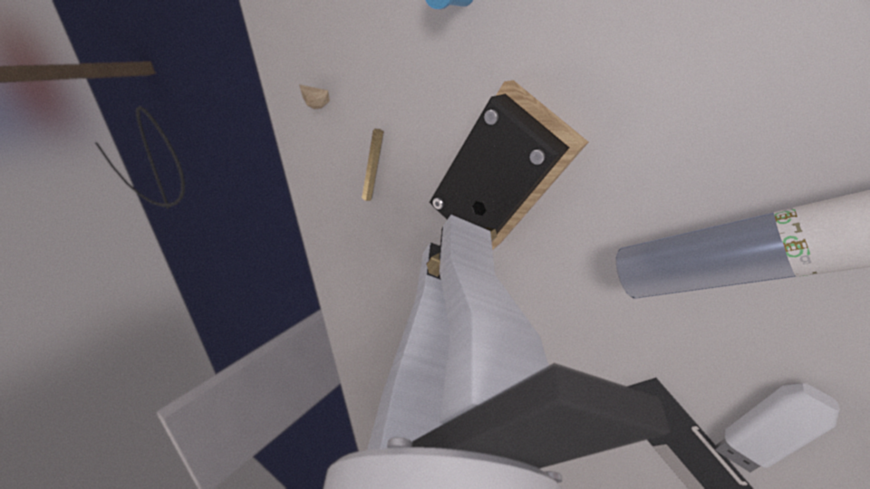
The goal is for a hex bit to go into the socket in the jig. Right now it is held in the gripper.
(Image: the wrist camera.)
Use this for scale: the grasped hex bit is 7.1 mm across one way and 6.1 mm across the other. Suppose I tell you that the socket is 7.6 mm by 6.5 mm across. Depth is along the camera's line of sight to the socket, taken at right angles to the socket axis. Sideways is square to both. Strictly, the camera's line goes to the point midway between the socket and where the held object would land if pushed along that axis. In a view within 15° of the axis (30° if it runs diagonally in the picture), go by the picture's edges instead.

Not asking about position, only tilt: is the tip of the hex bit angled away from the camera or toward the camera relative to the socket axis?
away
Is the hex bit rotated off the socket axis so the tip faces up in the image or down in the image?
down
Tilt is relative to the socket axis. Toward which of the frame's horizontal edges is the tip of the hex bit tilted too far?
Toward the bottom edge
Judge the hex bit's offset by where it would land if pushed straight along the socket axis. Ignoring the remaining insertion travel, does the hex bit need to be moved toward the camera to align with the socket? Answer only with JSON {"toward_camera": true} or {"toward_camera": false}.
{"toward_camera": false}
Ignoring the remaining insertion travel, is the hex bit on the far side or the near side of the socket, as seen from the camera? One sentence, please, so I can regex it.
It is on the near side.
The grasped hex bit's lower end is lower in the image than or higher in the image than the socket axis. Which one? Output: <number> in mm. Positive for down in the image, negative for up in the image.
12.5
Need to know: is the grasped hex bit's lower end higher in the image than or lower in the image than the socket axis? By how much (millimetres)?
lower, 12.5 mm
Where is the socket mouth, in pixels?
(478, 208)
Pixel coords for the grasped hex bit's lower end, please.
(490, 234)
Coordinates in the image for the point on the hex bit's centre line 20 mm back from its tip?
(470, 245)
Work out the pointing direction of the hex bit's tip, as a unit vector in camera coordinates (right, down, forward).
[0.53, -0.26, 0.81]
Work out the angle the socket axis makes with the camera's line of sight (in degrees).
36 deg
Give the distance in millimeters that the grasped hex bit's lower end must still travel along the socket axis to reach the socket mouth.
5.1 mm
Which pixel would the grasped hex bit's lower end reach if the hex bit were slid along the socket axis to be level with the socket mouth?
(495, 230)
